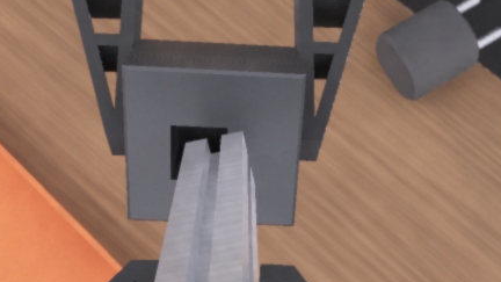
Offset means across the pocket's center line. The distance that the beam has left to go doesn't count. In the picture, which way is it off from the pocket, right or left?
right
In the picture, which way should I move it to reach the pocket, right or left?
left
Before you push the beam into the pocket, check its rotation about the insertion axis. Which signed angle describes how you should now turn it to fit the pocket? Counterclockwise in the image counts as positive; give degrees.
-14.8°
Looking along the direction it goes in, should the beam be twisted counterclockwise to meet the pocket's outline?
No.
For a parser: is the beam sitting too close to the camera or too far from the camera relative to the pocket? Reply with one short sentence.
It is too close to the camera.
